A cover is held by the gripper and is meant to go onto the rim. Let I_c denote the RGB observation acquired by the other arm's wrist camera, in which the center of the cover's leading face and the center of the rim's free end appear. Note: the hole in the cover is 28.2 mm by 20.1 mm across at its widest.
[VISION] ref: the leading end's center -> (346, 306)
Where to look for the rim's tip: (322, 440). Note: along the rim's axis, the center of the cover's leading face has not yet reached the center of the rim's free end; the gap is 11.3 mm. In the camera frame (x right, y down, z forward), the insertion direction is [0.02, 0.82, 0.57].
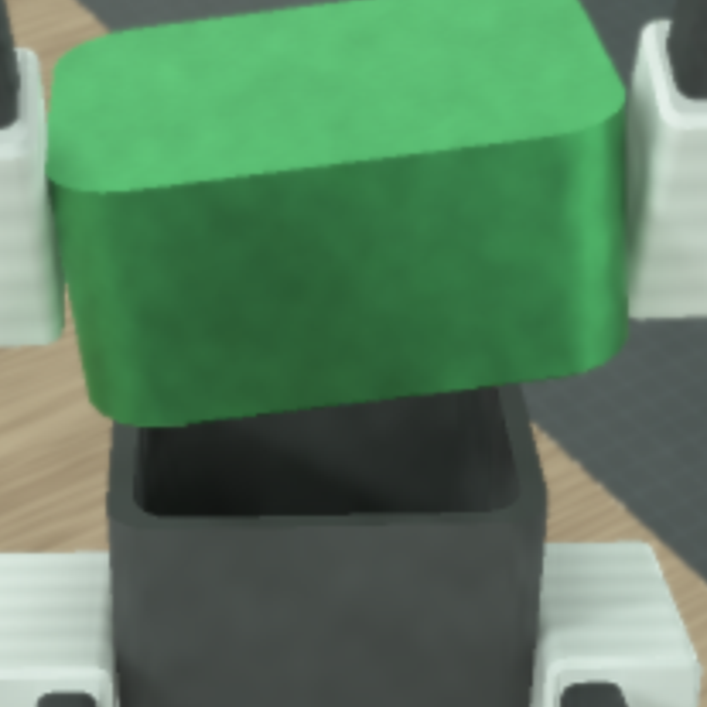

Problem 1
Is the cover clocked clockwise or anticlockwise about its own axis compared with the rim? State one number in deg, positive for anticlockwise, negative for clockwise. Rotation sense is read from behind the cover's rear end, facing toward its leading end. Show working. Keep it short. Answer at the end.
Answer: Across its leading end, its midline runs from (91, 338) to (603, 273)
Matched to the rim, that would run from (91, 335) to (605, 276)
So it's rolled about 1° anticlockwise
Answer: 1
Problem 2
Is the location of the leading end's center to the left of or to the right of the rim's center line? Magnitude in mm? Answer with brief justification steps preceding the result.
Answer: Leading end at (346, 306), rim at (322, 440)
Gap along the axis ≈ 11.3 mm
Pushed straight on, it lands at (343, 461)
Its miss has a component of 21.4 px to the right
Scale that way ≈ 15.48 px/mm
Offset = 21.4 / 15.48 = 1.4 mm
Answer: right, 1.4 mm
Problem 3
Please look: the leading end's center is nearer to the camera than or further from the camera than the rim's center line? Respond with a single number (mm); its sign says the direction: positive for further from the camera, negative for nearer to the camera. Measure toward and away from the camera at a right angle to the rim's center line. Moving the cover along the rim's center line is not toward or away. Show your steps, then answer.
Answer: Leading end at (346, 306), rim at (322, 440)
Gap along the axis ≈ 11.3 mm
Pushed straight on, it lands at (343, 461)
Its miss has a component of 21.0 px nearer to the camera
Scale that way ≈ 8.4 px/mm
Offset = 21.0 / 8.4 = 2.5 mm
Answer: -2.5
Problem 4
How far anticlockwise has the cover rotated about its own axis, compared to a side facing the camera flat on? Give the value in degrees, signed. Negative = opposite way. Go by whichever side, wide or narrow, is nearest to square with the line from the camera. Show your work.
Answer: Across its leading end, its midline runs from (91, 338) to (603, 273)
Square to the camera, that would run from (91, 334) to (605, 277)
So it's rolled about 2° anticlockwise
Answer: 2
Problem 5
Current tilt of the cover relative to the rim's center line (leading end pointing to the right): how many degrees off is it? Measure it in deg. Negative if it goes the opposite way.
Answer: 6
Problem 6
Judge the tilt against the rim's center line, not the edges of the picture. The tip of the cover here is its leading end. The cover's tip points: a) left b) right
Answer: b
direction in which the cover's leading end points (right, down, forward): [0.12, 0.81, 0.57]
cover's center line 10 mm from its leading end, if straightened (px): (348, 153)
